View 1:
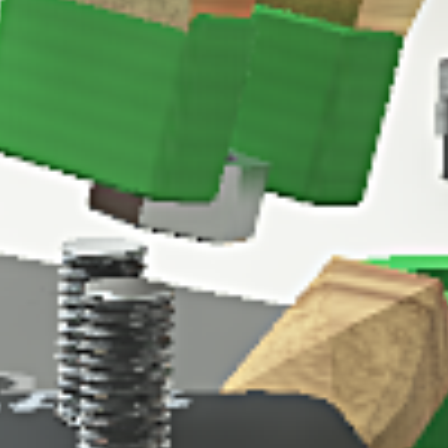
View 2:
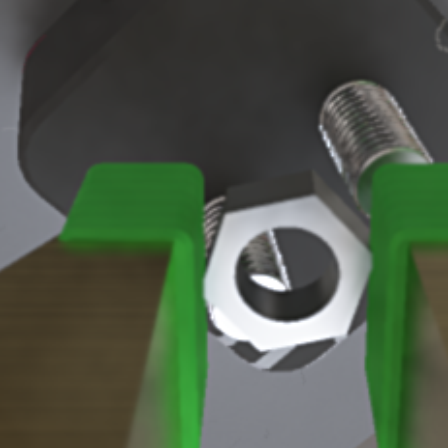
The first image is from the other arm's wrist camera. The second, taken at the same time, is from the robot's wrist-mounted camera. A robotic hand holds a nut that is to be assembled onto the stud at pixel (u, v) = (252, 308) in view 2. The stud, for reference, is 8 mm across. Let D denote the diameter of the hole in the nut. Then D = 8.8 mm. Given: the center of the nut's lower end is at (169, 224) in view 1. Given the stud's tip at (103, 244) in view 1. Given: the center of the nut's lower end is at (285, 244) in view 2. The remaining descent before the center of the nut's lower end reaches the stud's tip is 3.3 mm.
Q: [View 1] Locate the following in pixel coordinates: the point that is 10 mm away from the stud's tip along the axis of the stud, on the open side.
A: (106, 133)
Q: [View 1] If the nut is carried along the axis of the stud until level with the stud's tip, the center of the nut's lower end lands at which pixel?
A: (167, 261)
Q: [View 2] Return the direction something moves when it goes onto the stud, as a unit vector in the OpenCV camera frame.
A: [-0.15, -0.53, 0.84]
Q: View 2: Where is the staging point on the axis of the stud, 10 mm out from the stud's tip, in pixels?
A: (268, 370)
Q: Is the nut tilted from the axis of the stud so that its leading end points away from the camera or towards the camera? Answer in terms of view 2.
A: Away
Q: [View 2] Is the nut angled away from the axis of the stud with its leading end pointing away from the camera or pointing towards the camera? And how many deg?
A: Away, 10 deg
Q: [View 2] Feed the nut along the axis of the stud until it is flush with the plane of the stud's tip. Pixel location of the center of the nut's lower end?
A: (280, 226)
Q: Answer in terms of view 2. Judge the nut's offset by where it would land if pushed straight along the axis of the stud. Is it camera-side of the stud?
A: Yes.
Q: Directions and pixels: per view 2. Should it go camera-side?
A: No.
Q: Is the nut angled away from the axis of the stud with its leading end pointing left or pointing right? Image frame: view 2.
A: Right
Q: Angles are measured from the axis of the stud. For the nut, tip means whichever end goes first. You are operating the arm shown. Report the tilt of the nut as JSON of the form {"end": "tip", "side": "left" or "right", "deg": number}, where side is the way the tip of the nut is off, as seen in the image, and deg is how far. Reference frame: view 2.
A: {"end": "tip", "side": "right", "deg": 7}
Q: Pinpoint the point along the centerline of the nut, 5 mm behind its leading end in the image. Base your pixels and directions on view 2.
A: (286, 267)
